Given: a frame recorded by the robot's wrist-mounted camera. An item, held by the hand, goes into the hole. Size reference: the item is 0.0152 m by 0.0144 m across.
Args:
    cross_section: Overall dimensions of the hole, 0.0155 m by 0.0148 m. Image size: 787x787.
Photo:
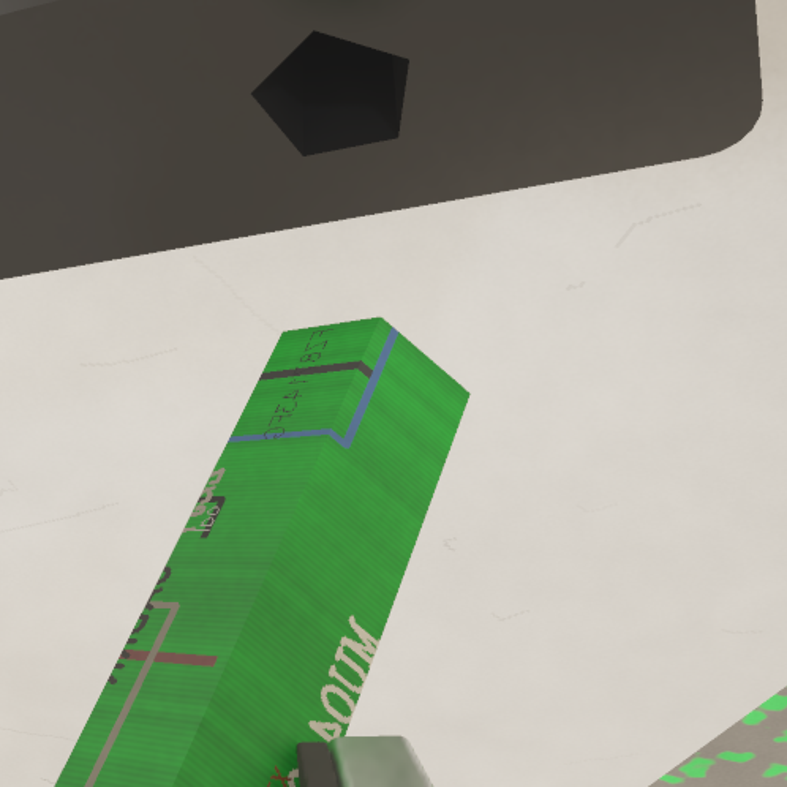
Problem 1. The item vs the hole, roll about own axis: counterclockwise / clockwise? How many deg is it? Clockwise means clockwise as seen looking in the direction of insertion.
clockwise, 18°
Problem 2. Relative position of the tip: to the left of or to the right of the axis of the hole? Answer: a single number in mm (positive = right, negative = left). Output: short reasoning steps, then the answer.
Tip at (373, 375), hole at (334, 96)
Gap along the axis ≈ 33.3 mm
Pushed straight in, it lands at (362, 121)
Its miss has a component of 27.5 px right
Scale that way ≈ 10.4 px/mm
Offset = 27.5 / 10.4 = 2.6 mm
Final answer: 2.6
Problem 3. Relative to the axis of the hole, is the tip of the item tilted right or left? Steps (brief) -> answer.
Tip at (373, 375)
30 mm back along its center line: (233, 700)
If it were straight, that would be at (389, 730)
The difference has a component of 156.8 px left
At about 15.62 px/mm, that's 156.8 / 15.62 = 10.0 mm
Its rear end leans asin(10.0 / 30) = 19° that way, so its tip points right
Final answer: right
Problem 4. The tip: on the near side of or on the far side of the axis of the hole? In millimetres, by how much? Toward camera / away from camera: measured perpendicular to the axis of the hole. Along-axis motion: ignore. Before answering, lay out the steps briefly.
Tip at (373, 375), hole at (334, 96)
Gap along the axis ≈ 33.3 mm
Pushed straight in, it lands at (362, 121)
Its miss has a component of 25.6 px to the far side
Scale that way ≈ 8.04 px/mm
Offset = 25.6 / 8.04 = 3.2 mm
Final answer: far side, 3.2 mm
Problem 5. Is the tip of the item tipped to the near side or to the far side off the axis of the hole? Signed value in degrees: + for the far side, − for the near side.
-1
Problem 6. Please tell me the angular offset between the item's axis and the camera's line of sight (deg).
52°
